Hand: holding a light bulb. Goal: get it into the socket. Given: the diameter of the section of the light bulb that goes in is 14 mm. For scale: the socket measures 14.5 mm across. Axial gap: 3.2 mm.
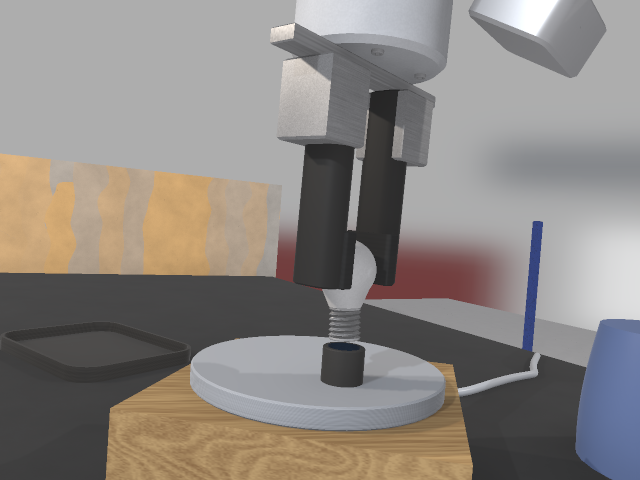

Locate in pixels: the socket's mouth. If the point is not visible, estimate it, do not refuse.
[344, 346]
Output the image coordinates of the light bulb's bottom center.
[344, 339]
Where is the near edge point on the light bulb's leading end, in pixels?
[344, 341]
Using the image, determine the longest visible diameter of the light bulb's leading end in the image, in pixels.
31 px
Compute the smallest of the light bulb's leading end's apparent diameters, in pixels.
6 px
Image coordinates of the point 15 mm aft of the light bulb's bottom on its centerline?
[345, 304]
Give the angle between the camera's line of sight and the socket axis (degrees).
77 degrees
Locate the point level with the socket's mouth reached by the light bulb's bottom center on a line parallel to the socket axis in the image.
[343, 346]
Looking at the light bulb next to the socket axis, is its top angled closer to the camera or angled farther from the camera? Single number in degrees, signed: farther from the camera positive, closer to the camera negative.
2
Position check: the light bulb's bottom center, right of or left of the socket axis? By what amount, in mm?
Left, 0.2 mm
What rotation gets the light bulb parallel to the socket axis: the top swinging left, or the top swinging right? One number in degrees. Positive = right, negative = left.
3
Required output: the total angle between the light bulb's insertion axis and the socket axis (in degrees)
4 degrees
